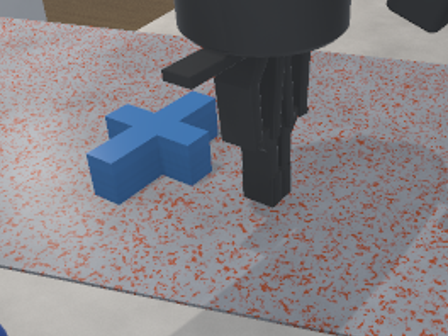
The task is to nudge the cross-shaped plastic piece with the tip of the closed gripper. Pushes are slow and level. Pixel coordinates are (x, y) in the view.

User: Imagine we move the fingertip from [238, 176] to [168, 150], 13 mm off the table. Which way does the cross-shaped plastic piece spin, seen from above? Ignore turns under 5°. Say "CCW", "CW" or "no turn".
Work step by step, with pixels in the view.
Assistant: In the view, it goes mostly left.
The center of mass is at [158, 143].
The push's line passes through the center of mass.
Pushing left, through the center of mass, slides it with almost no turn.
Answer: no turn
